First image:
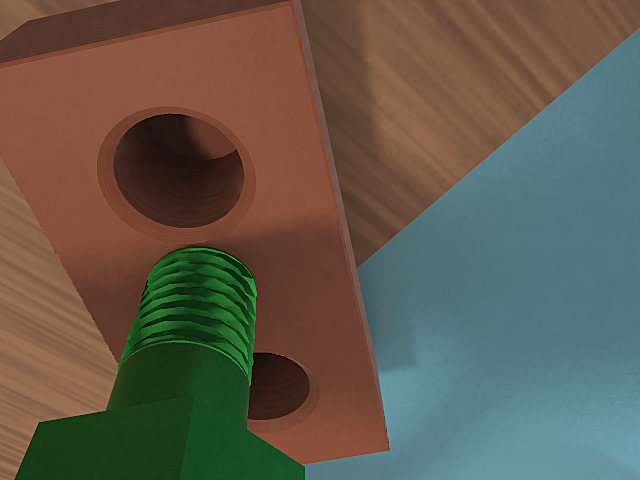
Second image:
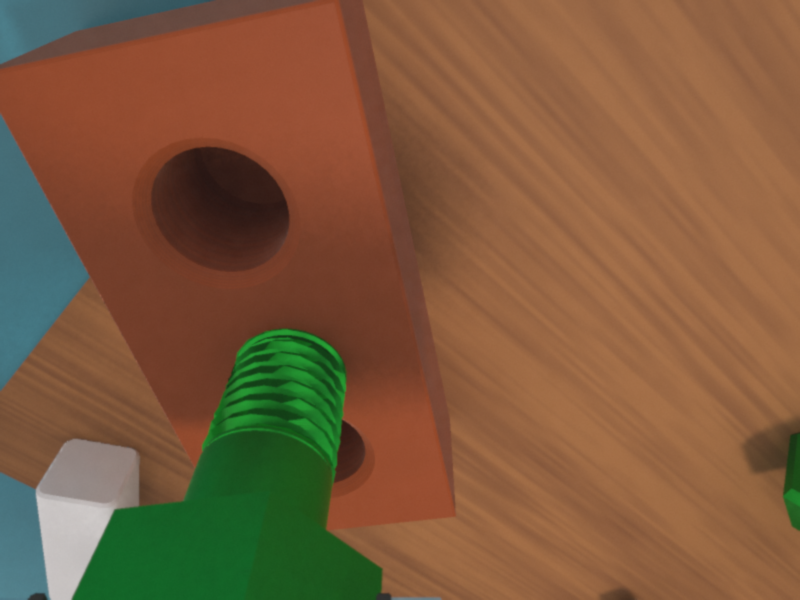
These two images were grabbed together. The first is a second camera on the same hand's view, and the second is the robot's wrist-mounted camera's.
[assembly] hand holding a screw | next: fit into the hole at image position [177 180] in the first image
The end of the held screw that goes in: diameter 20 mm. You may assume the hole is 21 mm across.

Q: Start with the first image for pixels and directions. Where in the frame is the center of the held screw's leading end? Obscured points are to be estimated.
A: (203,287)

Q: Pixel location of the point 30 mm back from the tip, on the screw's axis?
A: (176,424)

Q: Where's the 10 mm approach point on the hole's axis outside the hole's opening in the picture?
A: (166,213)

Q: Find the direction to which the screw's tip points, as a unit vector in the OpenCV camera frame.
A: [-0.05, -0.56, 0.83]

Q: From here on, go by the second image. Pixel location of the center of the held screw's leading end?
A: (292,370)

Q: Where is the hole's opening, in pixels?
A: (311,457)

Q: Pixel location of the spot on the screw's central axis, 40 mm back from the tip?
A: (238,583)

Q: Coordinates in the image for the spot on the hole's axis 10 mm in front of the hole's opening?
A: (303,499)

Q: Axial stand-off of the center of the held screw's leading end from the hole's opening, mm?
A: 0 mm

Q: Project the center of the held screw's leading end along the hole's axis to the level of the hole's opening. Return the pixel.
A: (292,370)

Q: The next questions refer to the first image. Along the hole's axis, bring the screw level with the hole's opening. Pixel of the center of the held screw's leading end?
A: (203,287)

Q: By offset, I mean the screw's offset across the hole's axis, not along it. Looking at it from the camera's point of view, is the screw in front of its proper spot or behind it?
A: behind
